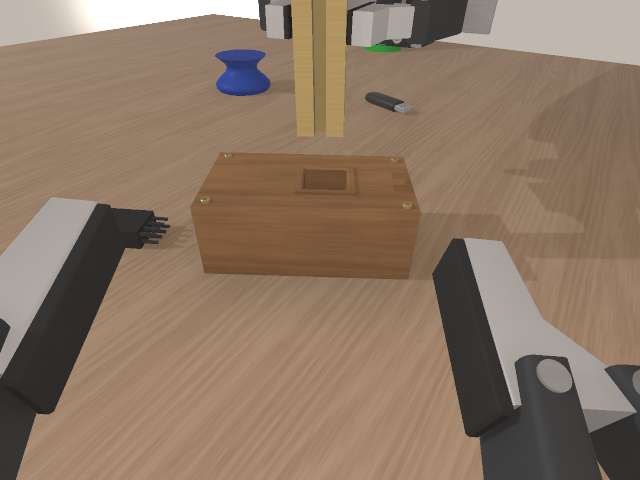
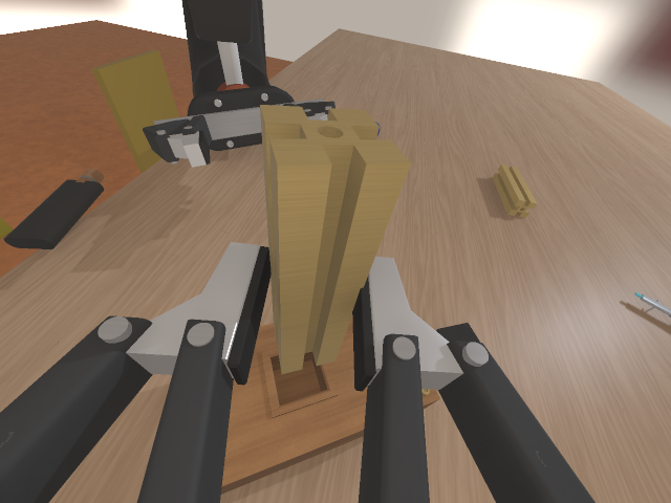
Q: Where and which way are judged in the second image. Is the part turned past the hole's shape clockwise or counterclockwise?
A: clockwise
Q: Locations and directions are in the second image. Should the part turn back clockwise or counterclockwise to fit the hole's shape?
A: counterclockwise
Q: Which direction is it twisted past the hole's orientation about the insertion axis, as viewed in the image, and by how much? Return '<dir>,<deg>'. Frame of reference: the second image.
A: clockwise,3
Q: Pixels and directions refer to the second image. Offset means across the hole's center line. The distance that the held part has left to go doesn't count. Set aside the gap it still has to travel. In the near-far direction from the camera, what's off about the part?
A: It's too far from the camera.
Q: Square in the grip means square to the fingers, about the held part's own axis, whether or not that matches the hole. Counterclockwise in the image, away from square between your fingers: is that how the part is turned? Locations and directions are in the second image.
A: Yes
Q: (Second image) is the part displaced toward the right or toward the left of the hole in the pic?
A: toward the right
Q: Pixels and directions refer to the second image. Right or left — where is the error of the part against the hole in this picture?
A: Right
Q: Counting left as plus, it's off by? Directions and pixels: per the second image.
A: -1.3 mm
